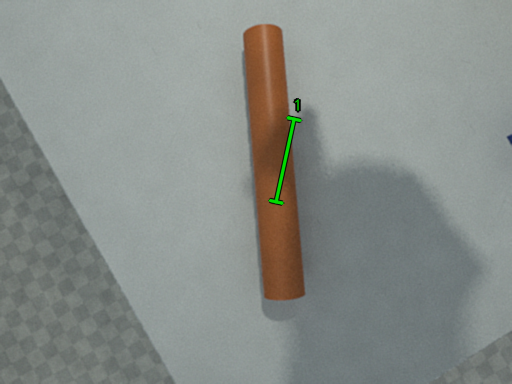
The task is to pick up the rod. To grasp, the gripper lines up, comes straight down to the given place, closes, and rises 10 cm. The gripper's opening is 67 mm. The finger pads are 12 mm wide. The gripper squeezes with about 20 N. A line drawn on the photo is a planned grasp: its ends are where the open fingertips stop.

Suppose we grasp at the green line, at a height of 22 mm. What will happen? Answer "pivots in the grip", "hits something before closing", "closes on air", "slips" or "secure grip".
hits something before closing
